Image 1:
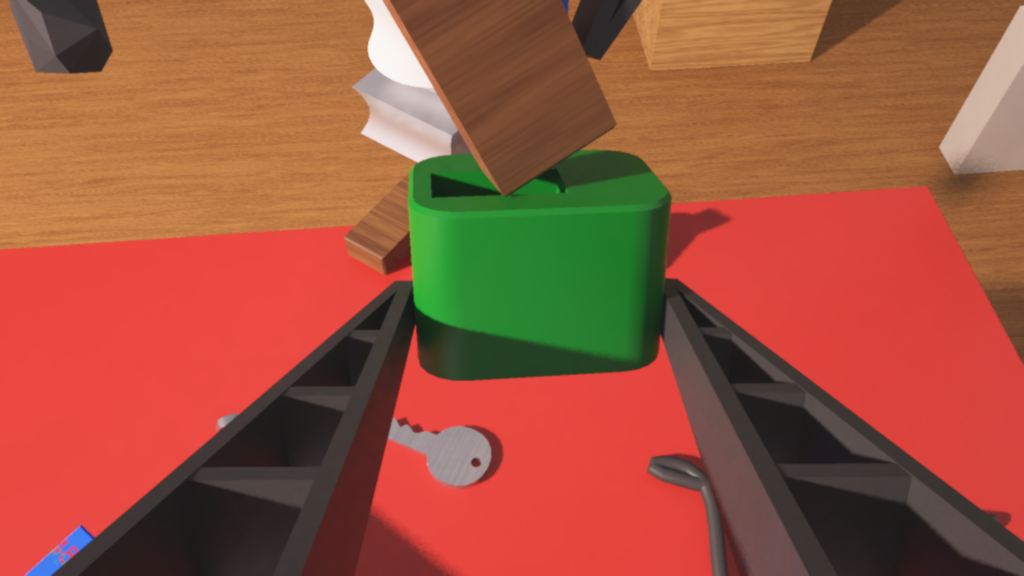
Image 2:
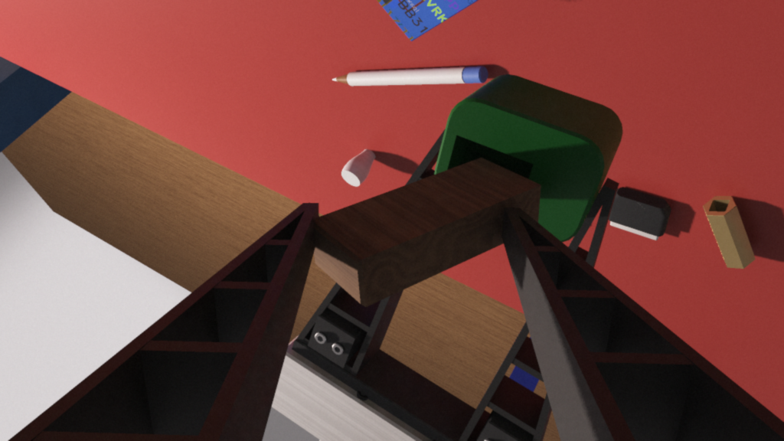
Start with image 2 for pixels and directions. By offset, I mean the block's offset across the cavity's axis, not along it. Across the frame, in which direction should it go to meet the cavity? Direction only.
left

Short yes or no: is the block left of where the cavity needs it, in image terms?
No

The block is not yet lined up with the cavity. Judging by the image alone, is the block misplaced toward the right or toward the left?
Toward the right

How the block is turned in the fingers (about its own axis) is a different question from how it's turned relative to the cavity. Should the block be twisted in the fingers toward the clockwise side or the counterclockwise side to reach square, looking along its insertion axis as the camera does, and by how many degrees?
the clockwise side, 6.2 degrees

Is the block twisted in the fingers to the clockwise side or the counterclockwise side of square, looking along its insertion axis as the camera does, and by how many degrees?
the counterclockwise side, 6.2 degrees

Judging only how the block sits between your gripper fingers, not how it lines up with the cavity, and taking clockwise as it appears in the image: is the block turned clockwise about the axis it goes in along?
No

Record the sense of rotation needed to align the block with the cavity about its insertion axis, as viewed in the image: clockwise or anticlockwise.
clockwise

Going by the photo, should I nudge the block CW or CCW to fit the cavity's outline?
Nudge it 12.2° CW.

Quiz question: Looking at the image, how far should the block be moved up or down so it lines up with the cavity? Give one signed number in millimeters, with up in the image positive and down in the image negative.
+2 mm

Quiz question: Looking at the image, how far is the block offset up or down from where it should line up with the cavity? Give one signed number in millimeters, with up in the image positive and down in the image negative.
-2 mm

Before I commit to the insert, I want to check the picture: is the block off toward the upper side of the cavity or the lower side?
It's off toward the lower side in the picture.

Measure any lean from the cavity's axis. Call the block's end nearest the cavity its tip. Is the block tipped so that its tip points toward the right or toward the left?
Its tip points toward the right.
